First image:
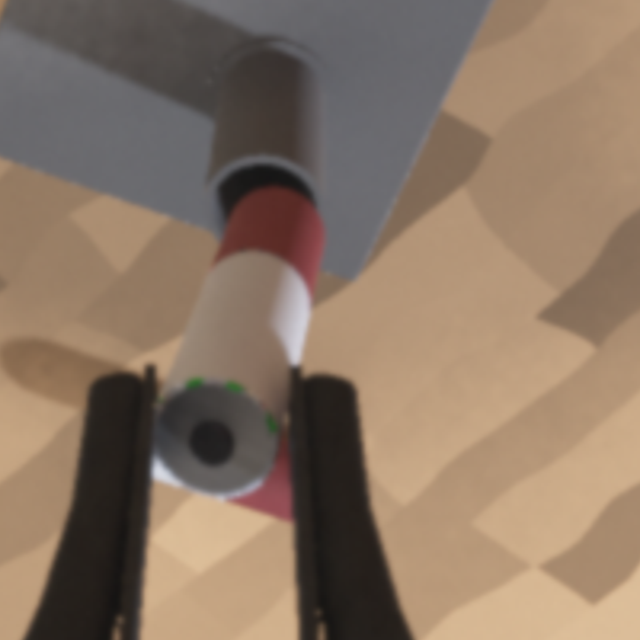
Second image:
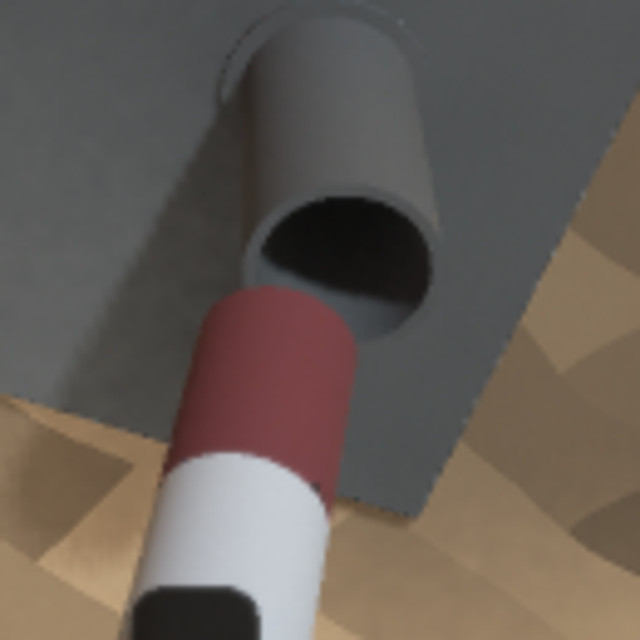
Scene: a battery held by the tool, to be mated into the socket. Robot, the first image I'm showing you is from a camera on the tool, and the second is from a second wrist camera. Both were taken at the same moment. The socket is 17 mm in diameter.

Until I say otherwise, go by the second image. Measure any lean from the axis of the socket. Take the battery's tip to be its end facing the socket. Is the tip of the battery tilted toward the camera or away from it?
toward
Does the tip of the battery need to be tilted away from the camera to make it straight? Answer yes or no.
yes
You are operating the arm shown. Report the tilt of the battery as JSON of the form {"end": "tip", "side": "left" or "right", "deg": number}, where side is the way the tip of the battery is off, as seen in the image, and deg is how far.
{"end": "tip", "side": "right", "deg": 10}
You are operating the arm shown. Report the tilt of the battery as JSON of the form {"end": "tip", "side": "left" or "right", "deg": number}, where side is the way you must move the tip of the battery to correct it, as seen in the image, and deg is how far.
{"end": "tip", "side": "left", "deg": 10}
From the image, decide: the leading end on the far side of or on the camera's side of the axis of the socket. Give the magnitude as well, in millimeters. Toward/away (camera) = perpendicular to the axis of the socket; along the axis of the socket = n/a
camera's side, 3.1 mm
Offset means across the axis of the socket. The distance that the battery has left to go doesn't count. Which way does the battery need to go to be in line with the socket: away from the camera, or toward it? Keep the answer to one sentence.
It needs to go away from the camera.
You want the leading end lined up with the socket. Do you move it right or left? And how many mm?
right, 6.6 mm
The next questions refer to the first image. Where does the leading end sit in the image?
(277, 232)
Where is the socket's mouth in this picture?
(263, 208)
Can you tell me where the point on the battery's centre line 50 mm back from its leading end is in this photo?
(213, 440)
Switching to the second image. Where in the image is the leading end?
(277, 346)
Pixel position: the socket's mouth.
(344, 271)
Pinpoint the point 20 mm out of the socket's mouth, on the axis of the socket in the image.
(356, 401)
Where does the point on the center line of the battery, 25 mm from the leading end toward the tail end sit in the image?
(231, 563)
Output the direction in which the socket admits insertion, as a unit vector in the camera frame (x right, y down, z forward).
[-0.01, -0.38, 0.93]
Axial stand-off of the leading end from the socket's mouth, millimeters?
15.6 mm
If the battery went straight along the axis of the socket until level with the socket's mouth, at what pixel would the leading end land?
(273, 248)
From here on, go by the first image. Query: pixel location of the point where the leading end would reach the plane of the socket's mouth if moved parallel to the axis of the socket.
(280, 172)
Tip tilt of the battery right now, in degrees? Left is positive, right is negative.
-7°
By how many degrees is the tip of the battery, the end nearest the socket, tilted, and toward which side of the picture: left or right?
7° to the right
